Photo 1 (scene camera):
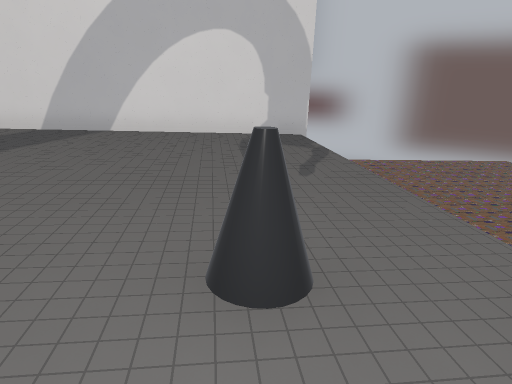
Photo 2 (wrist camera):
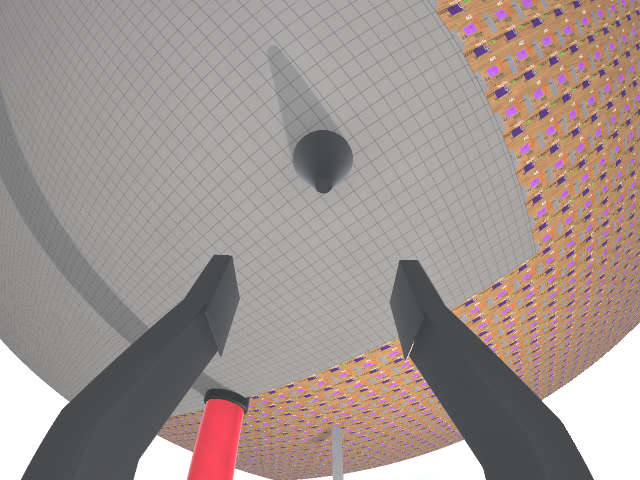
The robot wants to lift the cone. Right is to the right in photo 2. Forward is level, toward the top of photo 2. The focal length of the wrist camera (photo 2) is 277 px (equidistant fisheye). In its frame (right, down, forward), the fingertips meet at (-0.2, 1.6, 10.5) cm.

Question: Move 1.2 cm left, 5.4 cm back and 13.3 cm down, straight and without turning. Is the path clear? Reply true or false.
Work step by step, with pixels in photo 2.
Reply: Path of the gripper's tip: (315, 281) to (305, 236)
Height above the table: 16.3 cm to 3.1 cm
Nothing is in the way.
Answer: true

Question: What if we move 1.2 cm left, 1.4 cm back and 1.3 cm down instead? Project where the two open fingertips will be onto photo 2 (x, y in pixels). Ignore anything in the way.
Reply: (223, 284) and (358, 289)

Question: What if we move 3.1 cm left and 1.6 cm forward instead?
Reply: (159, 242) and (315, 248)
